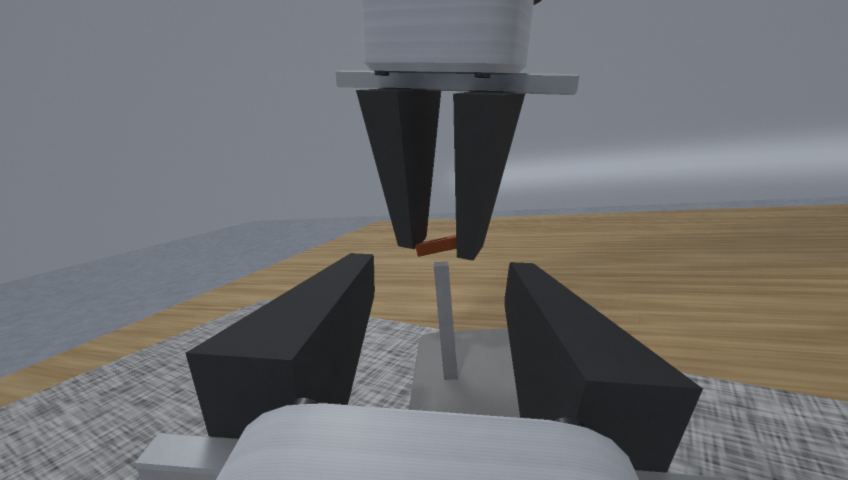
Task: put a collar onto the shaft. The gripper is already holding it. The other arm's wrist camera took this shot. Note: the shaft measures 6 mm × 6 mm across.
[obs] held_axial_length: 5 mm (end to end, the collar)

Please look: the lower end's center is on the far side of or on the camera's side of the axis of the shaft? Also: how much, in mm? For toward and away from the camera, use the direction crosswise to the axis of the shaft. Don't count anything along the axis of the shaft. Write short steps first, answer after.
Lower end at (440, 250), shaft at (441, 263)
Gap along the axis ≈ 4.8 mm
Pushed straight on, it lands at (441, 261)
Its miss has a component of 2.2 px away from the camera
Scale that way ≈ 0.65 px/mm
Offset = 2.2 / 0.65 = 3.4 mm
So: Far side, 3.4 mm
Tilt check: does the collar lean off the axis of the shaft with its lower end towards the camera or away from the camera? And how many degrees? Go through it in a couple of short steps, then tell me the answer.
If it were straight, the collar would be seen about 76° from end-on
It's seen about 85° from end-on
Its rear end leans 85 - 76 = 9° away from the camera, so its lower end points towards the camera
So: Towards, 9°
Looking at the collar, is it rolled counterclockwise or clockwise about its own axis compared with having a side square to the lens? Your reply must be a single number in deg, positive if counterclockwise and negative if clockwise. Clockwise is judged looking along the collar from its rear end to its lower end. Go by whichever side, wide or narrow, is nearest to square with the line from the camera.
-3
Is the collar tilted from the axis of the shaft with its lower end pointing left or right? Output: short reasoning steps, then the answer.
Lower end at (440, 250)
10 mm back along its center line: (434, 227)
If it were straight, that would be at (438, 226)
The difference has a component of 3.2 px left
At about 2.41 px/mm, that's 3.2 / 2.41 = 1.3 mm
Its rear end leans asin(1.3 / 10) = 7° that way, so its lower end points right
So: Right
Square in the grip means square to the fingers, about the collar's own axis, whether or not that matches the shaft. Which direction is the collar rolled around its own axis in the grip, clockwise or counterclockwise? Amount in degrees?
Counterclockwise, 17°
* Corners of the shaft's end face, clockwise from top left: (433, 262), (448, 261), (448, 265), (433, 266)
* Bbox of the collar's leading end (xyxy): [417, 244, 461, 257]
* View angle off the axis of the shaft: 74°
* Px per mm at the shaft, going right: 2.4
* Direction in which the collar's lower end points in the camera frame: [0.22, 0.97, 0.05]
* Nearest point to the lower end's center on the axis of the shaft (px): (440, 252)
